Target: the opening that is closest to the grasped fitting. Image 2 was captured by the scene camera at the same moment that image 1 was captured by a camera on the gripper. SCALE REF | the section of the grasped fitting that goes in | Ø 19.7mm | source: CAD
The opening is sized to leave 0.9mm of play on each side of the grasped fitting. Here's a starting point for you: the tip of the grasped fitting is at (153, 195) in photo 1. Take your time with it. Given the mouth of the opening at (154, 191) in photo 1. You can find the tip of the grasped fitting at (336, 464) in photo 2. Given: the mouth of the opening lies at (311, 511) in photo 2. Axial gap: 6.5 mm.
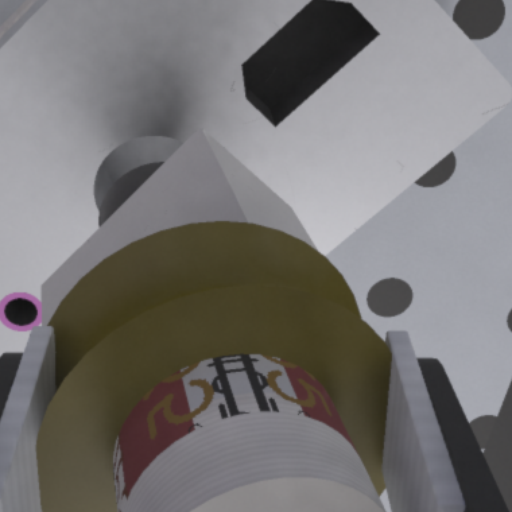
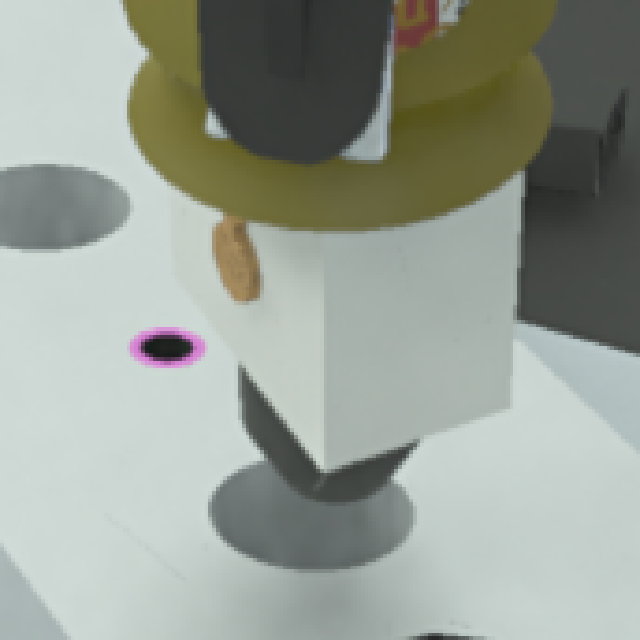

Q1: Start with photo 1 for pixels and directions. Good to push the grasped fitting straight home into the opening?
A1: Not yet. Swing the grasped fitting's back end 9 deg left, pivoting on its tip. Move the grasped fitting 2.5 mm away from the camera. Then guide it straight in.

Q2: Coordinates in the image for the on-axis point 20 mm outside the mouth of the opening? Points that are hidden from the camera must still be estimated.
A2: (151, 250)

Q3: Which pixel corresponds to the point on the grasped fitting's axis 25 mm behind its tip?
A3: (176, 274)

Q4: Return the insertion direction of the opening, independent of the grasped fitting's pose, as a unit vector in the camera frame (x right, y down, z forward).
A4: [-0.03, -0.35, 0.94]

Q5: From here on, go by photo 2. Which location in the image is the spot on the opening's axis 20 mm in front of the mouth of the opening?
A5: (318, 348)

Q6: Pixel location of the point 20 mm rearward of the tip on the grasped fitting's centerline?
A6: (337, 315)

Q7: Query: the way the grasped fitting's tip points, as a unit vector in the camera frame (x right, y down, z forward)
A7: [0.07, 0.74, 0.67]

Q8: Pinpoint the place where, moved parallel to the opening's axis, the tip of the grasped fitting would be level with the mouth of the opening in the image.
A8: (333, 516)

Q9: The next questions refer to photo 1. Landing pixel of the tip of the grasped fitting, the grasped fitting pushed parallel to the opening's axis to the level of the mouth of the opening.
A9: (154, 178)

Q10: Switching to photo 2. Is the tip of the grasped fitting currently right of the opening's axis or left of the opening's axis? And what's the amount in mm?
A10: Right, 2.3 mm

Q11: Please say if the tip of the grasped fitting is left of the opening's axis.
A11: No
